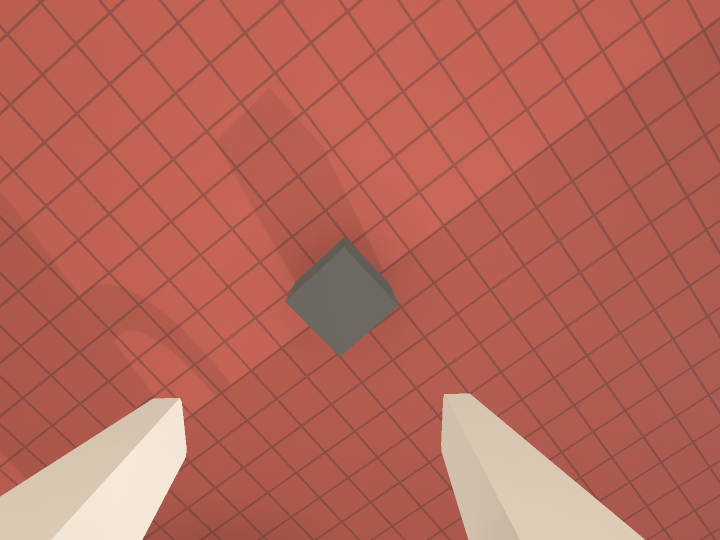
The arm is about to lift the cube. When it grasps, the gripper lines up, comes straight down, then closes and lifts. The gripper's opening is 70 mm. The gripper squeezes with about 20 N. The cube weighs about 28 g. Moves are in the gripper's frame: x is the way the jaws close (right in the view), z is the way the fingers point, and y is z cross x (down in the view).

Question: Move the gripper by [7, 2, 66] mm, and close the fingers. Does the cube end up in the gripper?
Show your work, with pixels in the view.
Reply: Open fingertips: [261, 341] and [425, 339]
Their height above the table: 20 mm
Way in: clear.
The fingers overlap it by 11 mm from their tips.
They meet a corner or a slope.
That's too steep for friction to hold.
Answer: No

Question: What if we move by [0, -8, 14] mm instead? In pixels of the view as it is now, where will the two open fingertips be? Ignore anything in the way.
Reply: [200, 373] and [433, 370]

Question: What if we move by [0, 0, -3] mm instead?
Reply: [179, 433] and [445, 428]

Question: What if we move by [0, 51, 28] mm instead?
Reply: [227, 508] and [419, 504]

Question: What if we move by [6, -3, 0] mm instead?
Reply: [205, 416] and [464, 411]

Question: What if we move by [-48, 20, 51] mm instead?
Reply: [115, 399] and [292, 396]

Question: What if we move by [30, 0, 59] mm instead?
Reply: [313, 341] and [483, 339]

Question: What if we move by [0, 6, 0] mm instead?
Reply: [185, 444] and [441, 440]

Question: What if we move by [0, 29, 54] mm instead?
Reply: [241, 413] and [410, 410]
